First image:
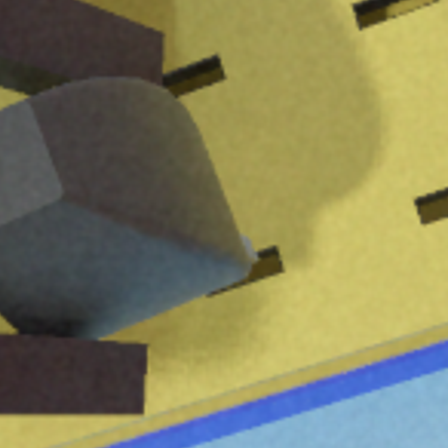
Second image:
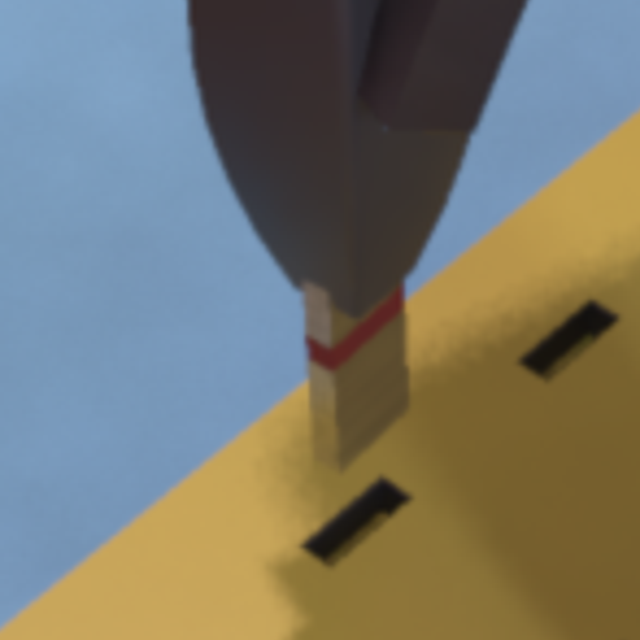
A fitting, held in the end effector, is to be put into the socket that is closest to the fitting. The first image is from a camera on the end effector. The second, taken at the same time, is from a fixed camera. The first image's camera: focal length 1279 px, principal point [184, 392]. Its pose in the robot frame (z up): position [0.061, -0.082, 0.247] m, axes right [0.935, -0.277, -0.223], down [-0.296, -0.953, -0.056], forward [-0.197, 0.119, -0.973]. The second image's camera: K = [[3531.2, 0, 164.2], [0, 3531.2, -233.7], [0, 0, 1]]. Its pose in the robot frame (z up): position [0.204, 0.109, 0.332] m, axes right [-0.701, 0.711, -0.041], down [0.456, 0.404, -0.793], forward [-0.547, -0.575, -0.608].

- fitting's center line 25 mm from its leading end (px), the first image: [175, 248]
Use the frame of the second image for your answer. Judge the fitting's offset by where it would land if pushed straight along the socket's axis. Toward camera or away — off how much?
1.3 mm away from the camera.
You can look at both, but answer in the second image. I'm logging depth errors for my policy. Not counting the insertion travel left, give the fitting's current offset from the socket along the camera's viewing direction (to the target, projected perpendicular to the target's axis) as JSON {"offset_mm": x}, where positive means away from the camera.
{"offset_mm": 1.3}
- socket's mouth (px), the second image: [356, 521]
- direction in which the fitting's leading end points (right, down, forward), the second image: [0.07, 0.83, 0.56]
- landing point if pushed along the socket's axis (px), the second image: [362, 510]
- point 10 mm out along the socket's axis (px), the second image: [355, 451]
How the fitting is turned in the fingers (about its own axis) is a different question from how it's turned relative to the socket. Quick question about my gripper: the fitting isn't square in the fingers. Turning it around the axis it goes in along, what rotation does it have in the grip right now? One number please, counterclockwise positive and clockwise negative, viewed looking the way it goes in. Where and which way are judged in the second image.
25°
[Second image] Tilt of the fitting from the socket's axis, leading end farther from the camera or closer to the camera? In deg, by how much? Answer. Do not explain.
3° closer
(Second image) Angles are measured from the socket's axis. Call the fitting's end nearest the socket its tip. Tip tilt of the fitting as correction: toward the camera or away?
As correction, the tip should be tilted 3° away from the camera.
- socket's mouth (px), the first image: [241, 271]
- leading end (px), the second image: [362, 435]
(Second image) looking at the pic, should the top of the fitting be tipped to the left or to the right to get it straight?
right
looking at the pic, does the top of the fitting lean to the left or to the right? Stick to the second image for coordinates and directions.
left
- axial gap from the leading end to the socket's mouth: 10.7 mm
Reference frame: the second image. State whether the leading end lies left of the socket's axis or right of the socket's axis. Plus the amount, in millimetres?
0.6 mm right
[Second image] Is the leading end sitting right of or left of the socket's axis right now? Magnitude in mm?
0.6 mm right
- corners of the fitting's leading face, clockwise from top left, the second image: [315, 460], [383, 398], [407, 411], [340, 474]
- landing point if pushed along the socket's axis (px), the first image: [233, 277]
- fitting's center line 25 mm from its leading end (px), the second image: [351, 238]
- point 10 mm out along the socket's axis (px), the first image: [228, 260]
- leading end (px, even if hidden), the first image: [218, 266]
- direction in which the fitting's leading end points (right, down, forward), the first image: [0.23, -0.01, 0.97]
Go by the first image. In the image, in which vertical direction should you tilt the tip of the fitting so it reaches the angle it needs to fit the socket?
Down
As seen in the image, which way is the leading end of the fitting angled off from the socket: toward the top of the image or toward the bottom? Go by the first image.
top
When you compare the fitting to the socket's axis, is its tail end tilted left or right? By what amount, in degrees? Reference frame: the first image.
0°
